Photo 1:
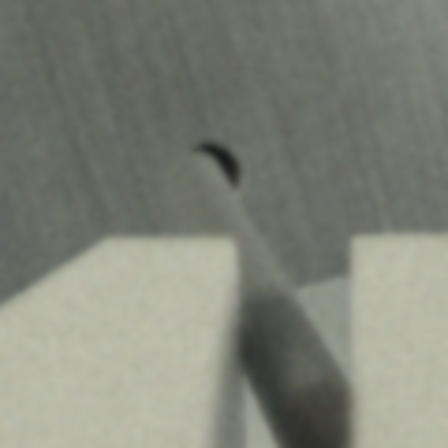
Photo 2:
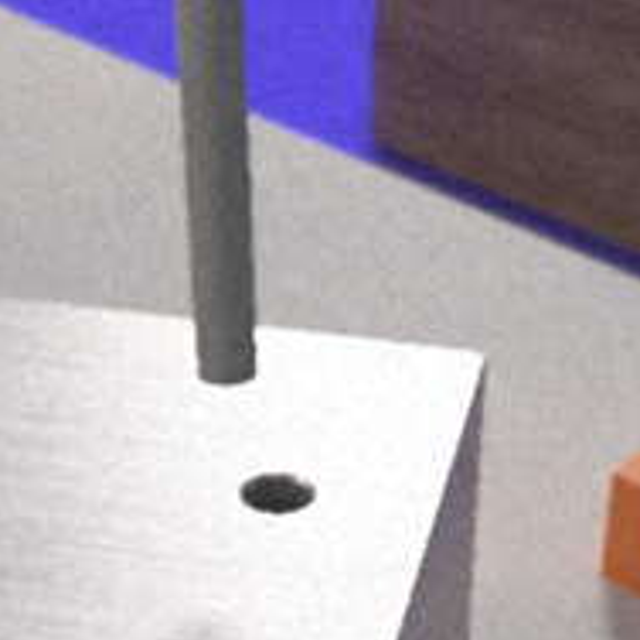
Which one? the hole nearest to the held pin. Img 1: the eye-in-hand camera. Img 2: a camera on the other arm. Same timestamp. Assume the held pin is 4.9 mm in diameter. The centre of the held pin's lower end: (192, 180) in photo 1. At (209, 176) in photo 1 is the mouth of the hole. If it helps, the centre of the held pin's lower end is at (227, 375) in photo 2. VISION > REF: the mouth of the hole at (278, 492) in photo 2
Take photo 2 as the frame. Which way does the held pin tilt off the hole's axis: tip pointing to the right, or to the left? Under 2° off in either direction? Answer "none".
none
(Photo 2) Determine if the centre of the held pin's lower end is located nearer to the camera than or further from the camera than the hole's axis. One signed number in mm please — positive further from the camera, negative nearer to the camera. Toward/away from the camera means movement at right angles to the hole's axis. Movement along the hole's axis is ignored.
0
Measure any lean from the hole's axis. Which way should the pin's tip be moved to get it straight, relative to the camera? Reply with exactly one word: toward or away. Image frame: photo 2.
away
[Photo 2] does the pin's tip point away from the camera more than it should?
no
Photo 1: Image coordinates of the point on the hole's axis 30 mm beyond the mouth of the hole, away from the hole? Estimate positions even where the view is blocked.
(220, 313)
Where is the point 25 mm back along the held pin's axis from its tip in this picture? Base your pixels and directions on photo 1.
(238, 270)
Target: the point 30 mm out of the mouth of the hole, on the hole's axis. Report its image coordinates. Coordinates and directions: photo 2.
(274, 143)
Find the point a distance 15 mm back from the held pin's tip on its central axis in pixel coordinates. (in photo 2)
(218, 185)
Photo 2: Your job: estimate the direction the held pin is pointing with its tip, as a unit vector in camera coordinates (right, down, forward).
[-0.01, 0.85, 0.53]
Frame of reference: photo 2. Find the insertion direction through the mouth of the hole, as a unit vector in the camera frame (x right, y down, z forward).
[-0.04, 0.77, 0.64]
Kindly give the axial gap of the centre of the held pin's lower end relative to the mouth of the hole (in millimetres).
11
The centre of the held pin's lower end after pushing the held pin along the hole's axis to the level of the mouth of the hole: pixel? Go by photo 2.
(230, 491)
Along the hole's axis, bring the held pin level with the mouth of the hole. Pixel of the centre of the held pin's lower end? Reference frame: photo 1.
(190, 139)
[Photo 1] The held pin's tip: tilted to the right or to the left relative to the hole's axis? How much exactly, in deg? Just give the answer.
6.6° left
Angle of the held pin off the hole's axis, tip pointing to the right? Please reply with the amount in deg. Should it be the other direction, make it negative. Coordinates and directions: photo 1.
-6.6
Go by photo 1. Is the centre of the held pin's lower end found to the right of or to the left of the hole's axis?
left
